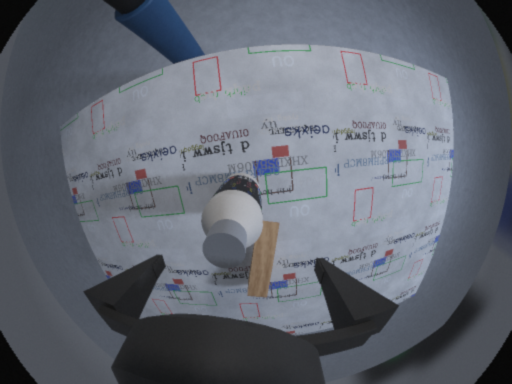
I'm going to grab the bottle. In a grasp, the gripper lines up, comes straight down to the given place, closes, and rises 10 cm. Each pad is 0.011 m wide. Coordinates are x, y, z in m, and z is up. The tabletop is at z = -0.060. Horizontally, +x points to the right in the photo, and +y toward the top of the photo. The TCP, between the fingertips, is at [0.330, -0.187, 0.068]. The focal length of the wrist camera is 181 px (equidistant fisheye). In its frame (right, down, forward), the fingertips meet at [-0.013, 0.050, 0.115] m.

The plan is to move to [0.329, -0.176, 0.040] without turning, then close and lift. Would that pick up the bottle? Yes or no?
Yes

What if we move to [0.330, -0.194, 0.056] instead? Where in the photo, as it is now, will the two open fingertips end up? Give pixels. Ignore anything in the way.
[172, 258] and [309, 261]

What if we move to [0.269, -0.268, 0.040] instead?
[148, 293] and [237, 305]
